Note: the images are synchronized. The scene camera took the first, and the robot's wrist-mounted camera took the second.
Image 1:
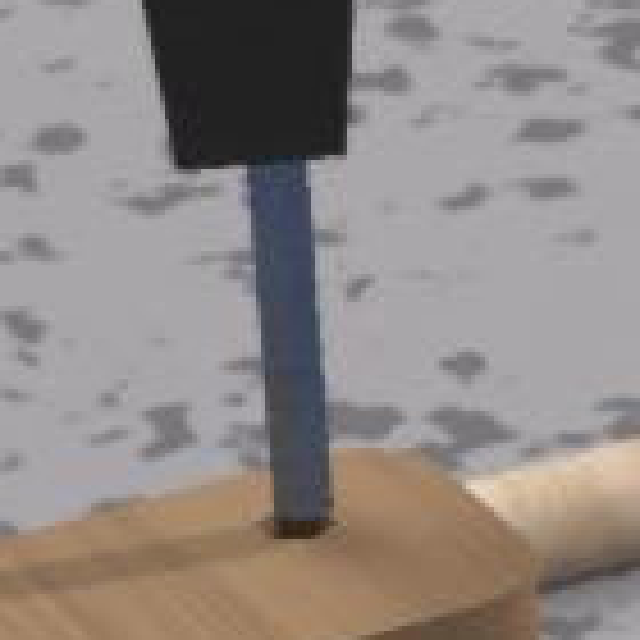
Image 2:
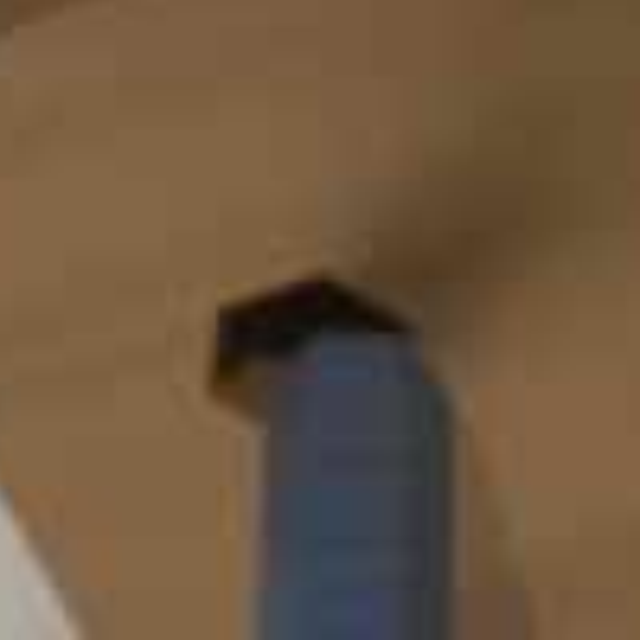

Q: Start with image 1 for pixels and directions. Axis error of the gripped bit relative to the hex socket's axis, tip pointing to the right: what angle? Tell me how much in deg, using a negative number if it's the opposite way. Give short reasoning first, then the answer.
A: Tip at x=303, y=507
20 mm back along its center line: x=278, y=188
If it were straight, that would be at x=276, y=181
The difference has a component of 2.0 px to the right
At about 18.3 px/mm, that's 2.0 / 18.3 = 0.1 mm
Its tail end leans asin(0.1 / 20) = 0° that way
=> 0

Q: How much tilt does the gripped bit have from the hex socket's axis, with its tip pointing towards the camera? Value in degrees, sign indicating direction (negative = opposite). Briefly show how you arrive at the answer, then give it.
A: If it were straight, the gripped bit would be seen about 64° from end-on
It's seen about 61° from end-on
Its tail end leans 64 - 61 = 3° nearer to the camera, so its tip points further from the camera
=> -3

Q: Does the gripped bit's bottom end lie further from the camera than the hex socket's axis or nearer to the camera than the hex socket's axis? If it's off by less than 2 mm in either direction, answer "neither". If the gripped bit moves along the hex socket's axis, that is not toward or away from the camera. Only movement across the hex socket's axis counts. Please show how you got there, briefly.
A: Image 1: tip at x=303, y=507, hex socket at x=295, y=523
Image 2: tip at x=360, y=393, hex socket at x=310, y=361
Let g be the gap along the axis, d the offset away from image 1's camera, and s the offset to the right in image 1
s ≈ 0.5 mm
In image 1 it looks 0.8 mm out along the axis: 0.89 g + 0.45 d = 0.8
In image 2 it looks 1.1 mm across the axis (right is positive): -1.0 d - 0.1 s = 1.1
Solving: g = 1.5 mm, d = -1.2 mm
=> neither

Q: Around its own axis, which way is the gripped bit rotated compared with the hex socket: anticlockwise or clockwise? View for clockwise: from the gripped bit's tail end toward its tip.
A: clockwise
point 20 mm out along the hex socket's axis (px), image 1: x=268, y=198
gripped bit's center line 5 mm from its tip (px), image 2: x=356, y=566
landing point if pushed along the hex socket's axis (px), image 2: x=365, y=344
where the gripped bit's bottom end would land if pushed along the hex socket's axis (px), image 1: x=305, y=531

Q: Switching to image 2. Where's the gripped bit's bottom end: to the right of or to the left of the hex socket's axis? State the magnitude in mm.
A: 1.1 mm right

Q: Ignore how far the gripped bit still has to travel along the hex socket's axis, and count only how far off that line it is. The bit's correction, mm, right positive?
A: -1.1 mm
